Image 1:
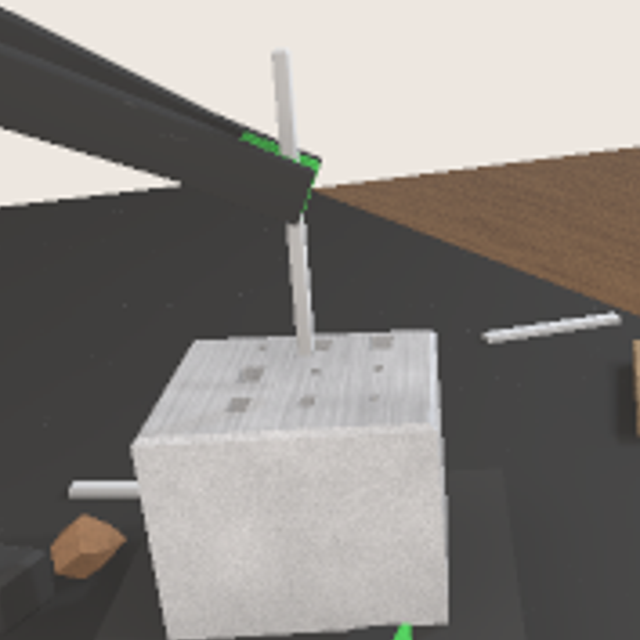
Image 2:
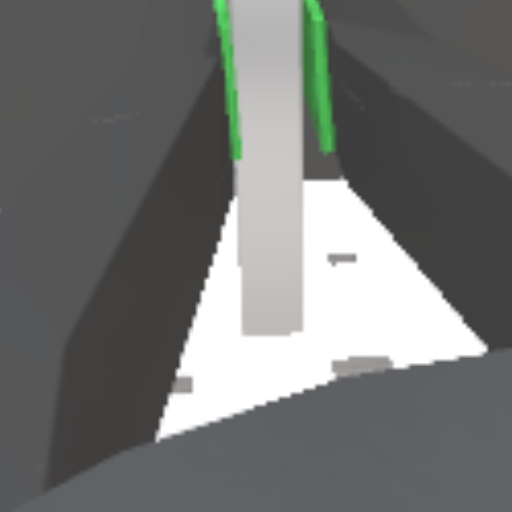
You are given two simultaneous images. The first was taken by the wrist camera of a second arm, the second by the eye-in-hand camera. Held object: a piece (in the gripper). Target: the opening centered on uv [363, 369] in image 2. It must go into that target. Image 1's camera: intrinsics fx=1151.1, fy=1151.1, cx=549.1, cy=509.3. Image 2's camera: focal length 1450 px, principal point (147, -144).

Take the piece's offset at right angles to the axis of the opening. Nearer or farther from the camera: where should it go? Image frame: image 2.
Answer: farther
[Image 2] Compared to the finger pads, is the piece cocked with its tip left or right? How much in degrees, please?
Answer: 2° left
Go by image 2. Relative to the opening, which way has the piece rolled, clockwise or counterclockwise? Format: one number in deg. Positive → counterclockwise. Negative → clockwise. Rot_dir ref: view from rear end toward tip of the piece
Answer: 0
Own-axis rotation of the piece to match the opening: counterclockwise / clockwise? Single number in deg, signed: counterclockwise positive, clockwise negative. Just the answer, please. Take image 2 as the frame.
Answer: 0
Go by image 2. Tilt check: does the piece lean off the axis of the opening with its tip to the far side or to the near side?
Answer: near side
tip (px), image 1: (306, 352)
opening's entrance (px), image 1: (306, 401)
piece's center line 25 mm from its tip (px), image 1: (299, 265)
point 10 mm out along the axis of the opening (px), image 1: (302, 367)
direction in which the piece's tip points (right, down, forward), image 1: [-0.02, 0.89, 0.46]
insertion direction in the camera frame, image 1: [0.02, 0.90, 0.44]
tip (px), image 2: (271, 326)
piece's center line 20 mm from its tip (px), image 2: (269, 215)
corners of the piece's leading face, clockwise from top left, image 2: (243, 318), (297, 315), (300, 334), (245, 338)
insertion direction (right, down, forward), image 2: [0.09, 0.83, 0.55]
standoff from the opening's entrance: 10.3 mm
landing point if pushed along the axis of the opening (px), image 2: (275, 377)
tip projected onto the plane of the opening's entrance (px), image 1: (310, 387)
